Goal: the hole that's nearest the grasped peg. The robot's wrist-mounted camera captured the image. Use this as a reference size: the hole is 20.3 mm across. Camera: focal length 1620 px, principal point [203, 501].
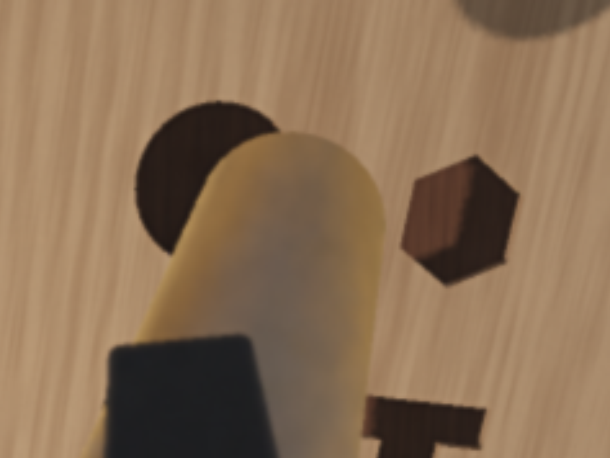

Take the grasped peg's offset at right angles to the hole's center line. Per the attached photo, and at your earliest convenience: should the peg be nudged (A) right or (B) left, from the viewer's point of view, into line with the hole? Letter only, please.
B
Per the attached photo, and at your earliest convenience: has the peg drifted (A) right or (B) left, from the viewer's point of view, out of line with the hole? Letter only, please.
A
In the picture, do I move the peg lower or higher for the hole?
Move it lower in the picture.
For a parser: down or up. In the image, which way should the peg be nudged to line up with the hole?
down
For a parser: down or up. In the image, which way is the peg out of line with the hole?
up
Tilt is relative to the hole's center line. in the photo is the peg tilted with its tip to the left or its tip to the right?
right
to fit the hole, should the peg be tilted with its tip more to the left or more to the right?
left
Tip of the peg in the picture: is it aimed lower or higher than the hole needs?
higher
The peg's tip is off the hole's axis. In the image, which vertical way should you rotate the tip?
Down
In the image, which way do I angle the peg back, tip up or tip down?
Tip down
